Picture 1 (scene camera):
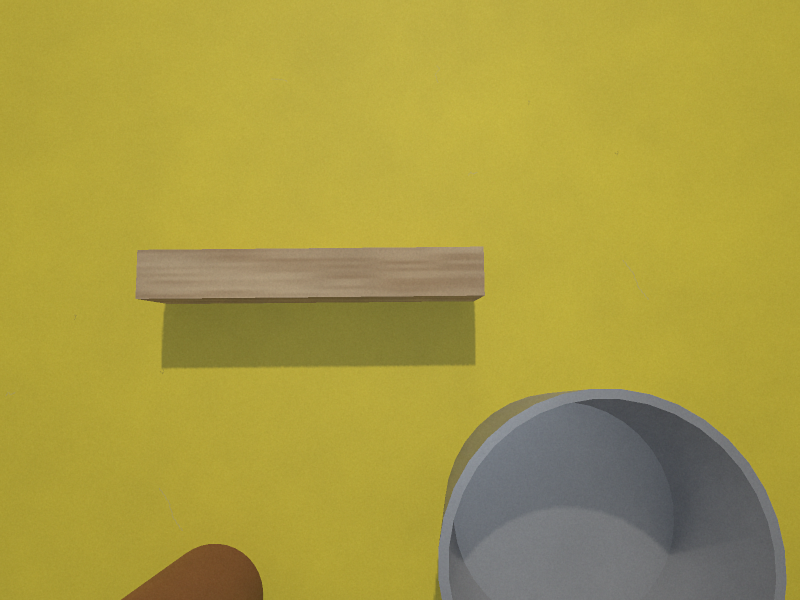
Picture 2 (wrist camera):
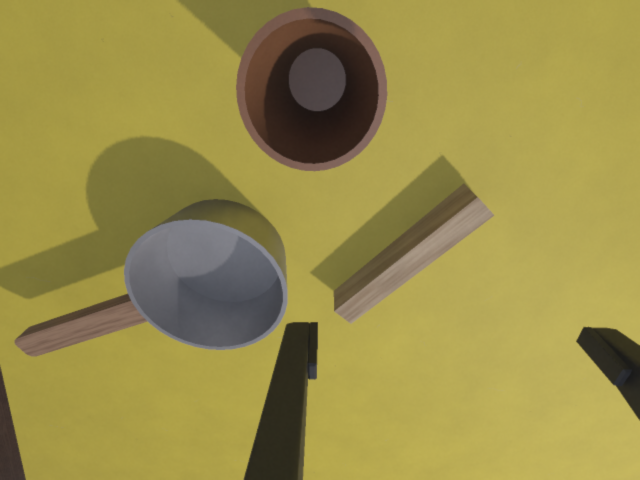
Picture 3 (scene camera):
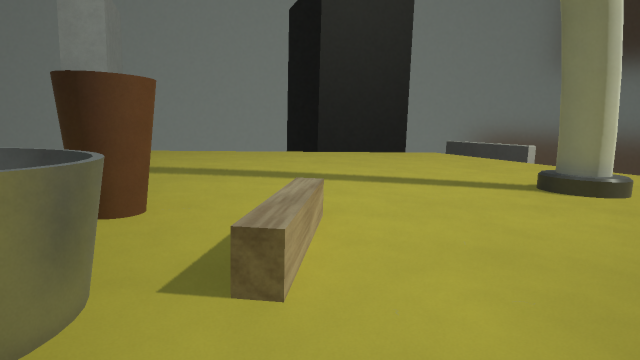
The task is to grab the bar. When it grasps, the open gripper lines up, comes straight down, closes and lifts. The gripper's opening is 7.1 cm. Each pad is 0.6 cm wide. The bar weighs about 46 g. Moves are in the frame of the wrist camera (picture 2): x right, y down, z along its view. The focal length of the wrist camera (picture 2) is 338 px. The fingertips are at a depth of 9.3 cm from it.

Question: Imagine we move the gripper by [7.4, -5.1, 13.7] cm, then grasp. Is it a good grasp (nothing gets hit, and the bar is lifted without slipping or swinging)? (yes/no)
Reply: no
